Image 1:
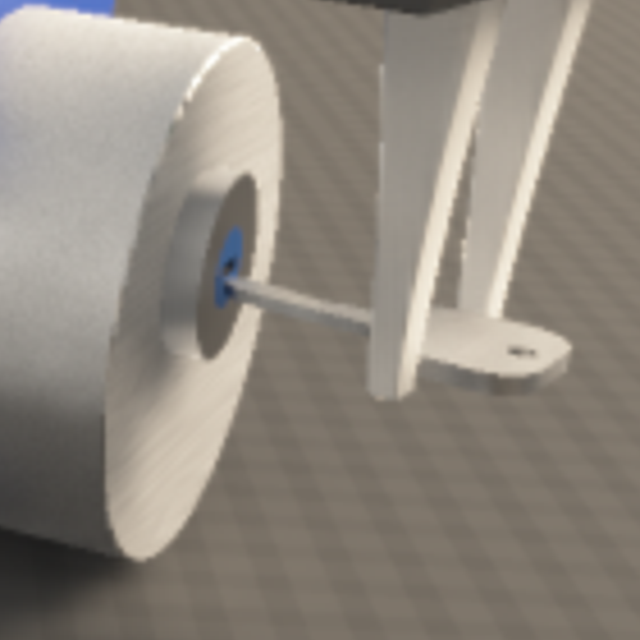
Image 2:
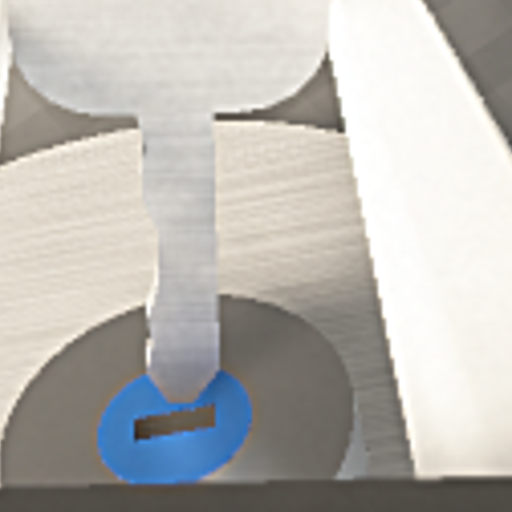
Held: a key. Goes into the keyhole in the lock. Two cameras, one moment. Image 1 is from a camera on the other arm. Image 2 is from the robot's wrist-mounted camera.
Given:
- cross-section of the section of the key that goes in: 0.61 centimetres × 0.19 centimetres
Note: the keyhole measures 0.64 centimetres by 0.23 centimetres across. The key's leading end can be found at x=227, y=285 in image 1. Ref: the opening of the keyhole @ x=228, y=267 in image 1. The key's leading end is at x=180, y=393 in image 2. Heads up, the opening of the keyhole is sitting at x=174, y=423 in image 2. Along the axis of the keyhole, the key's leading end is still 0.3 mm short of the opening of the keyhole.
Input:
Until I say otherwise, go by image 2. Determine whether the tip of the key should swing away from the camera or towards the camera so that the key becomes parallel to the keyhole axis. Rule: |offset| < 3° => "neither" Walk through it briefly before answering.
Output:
If it were straight, the key would be seen about 49° from end-on
It's seen about 48° from end-on
Its rear end leans 49 - 48 = 1° towards the camera, so its tip points away from the camera
Final answer: neither
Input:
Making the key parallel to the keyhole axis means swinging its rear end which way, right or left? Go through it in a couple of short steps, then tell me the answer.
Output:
Tip at x=180, y=393
30 mm back along its center line: x=170, y=55
If it were straight, that would be at x=95, y=62
The difference has a component of 74.1 px right
At about 13.73 px/mm, that's 74.1 / 13.73 = 5.4 mm
Its rear end leans asin(5.4 / 30) = 10° that way, so its tip points left
Final answer: Left
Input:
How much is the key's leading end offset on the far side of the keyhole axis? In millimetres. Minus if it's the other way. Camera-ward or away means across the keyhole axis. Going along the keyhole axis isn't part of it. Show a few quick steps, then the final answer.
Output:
Image 2: tip at x=180, y=393, keyhole at x=174, y=423
Image 1: tip at x=227, y=285, keyhole at x=228, y=267
Let g be the gap along the axis, d the offset away from image 2's camera, and s the offset to the right in image 2
s ≈ 1.0 mm
In image 2 it looks 1.8 mm out along the axis: 0.74 g + 0.67 d = 1.8
In image 1 it looks 2.6 mm across the axis (down is positive): 0.89 d + 0.46 s = 2.6
Solving: g = 0.3 mm, d = 2.4 mm
Final answer: +2.4
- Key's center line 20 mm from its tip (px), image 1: x=352, y=318
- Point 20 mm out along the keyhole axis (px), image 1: x=363, y=294
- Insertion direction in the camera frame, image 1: [-0.90, -0.22, 0.38]
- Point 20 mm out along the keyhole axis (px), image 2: x=117, y=203
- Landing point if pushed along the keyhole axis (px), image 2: x=181, y=396
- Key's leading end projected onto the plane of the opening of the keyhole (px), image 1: x=225, y=285
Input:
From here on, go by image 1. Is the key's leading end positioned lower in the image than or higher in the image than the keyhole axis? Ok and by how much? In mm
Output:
2.6 mm lower
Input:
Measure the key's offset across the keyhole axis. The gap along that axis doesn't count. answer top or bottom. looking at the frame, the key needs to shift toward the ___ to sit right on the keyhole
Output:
top
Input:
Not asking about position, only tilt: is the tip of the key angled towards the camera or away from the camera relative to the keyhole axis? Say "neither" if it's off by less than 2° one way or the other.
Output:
Away
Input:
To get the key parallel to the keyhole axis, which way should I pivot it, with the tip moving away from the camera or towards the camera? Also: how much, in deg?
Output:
10° towards
